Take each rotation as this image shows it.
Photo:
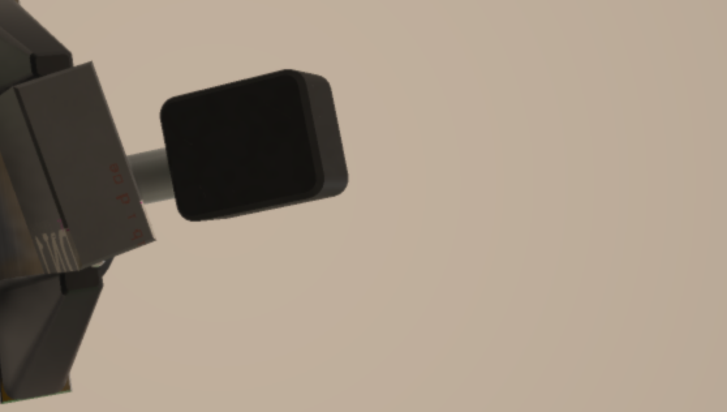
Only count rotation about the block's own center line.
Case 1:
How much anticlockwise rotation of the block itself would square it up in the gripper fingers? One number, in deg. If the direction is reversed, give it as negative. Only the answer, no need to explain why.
-13
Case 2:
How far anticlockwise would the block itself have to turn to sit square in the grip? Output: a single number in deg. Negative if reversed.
-13
